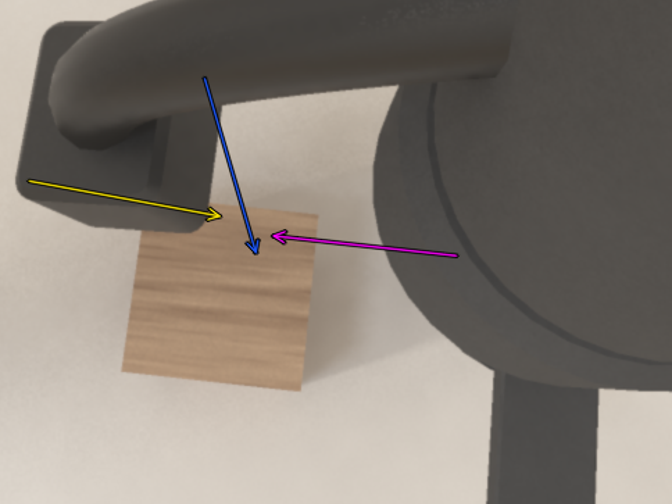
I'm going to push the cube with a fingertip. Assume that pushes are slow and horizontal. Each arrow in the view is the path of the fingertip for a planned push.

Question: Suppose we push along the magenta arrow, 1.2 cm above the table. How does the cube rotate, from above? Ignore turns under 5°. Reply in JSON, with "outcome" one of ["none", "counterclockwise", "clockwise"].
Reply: {"outcome": "counterclockwise"}

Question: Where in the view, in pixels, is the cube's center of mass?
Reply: (226, 298)

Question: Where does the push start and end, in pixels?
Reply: From (456, 255) to (273, 235)
